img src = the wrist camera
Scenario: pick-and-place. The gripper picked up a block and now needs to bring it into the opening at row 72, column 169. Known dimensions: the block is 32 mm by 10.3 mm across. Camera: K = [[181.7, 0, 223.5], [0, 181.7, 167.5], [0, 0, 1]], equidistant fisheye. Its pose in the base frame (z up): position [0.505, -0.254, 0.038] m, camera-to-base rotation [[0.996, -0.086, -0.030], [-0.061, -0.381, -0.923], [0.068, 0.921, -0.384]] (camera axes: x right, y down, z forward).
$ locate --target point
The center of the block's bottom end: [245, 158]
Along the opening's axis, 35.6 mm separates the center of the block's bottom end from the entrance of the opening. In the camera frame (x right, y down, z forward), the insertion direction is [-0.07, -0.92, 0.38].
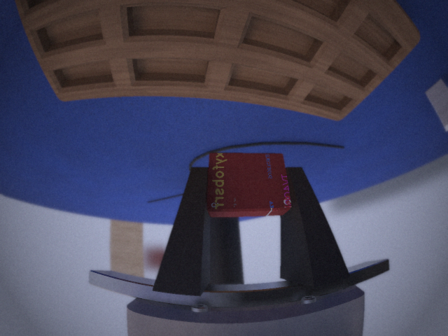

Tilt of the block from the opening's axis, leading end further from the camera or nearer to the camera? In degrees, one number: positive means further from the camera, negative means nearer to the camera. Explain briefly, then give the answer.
Leading end at [245, 158]
20 mm back along its center line: [248, 200]
If it were straight, that would be at [250, 201]
The difference has a component of 1.4 px nearer to the camera
At about 0.72 px/mm, that's 1.4 / 0.72 = 1.9 mm
Its tail end leans asin(1.9 / 20) = 5° that way, so its leading end points further from the camera
Answer: 5
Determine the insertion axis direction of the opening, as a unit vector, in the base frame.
[0.00, 0.00, -1.00]
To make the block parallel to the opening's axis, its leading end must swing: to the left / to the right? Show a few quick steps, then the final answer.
Leading end at [245, 158]
20 mm back along its center line: [248, 200]
If it were straight, that would be at [250, 201]
The difference has a component of 3.5 px to the left
At about 2.39 px/mm, that's 3.5 / 2.39 = 1.5 mm
Its tail end leans asin(1.5 / 20) = 4° that way, so its leading end points to the right
Answer: left
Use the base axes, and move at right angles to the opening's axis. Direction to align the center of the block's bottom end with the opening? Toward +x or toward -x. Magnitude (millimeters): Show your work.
Move to the right ≈ -34.2 mm, along [0.99, -0.13, 0.00]
Move further from the camera ≈ -20.3 mm, along [-0.13, -0.99, 0.00]
x: -34.2 × 0.99 + -20.3 × -0.13 = -31.2 mm
Answer: 31.2 mm -x
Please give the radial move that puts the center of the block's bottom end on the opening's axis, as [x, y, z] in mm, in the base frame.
[-31.3, 24.6, 0.0]
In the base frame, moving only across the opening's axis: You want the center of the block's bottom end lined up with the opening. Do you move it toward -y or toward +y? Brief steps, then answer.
Move to the right ≈ -34.2 mm, along [0.99, -0.13, 0.00]
Move further from the camera ≈ -20.3 mm, along [-0.13, -0.99, 0.00]
y: -34.2 × -0.13 + -20.3 × -0.99 = 24.5 mm
Answer: +y
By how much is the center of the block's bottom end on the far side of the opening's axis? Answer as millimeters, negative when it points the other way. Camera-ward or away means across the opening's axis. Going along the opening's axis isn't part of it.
20.3
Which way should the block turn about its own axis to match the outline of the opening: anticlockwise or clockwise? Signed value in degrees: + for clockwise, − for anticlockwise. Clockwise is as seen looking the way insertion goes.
12
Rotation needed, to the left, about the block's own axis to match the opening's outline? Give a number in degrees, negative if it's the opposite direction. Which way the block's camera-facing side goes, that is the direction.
-12
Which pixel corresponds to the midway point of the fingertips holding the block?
[246, 173]
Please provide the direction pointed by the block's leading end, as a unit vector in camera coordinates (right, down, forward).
[0.00, -0.88, 0.48]
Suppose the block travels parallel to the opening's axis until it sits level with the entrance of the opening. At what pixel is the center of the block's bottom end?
[237, 100]
